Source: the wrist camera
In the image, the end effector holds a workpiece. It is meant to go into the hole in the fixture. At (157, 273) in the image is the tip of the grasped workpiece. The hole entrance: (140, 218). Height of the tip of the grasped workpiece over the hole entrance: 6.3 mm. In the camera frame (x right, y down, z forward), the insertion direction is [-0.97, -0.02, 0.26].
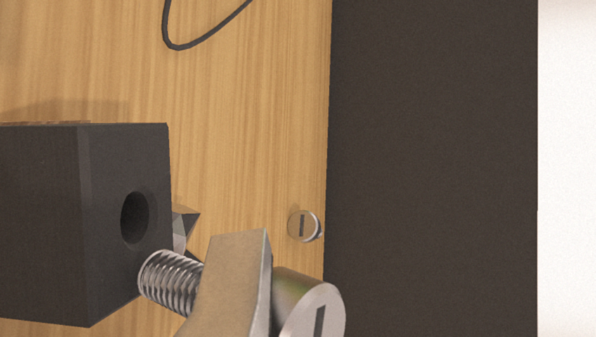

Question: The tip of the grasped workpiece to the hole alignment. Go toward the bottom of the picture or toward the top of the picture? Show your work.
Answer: Tip at (157, 273), hole at (140, 218)
Gap along the axis ≈ 6.3 mm
Pushed straight in, it lands at (139, 271)
Its miss has a component of 53.7 px toward the bottom of the picture
Scale that way ≈ 3.27 px/mm
Offset = 53.7 / 3.27 = 16.4 mm
So: up
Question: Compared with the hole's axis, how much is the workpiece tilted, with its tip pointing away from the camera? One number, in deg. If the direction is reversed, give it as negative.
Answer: 18
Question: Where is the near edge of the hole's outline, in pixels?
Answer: (124, 215)
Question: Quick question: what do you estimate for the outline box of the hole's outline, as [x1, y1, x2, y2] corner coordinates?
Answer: [124, 191, 154, 244]
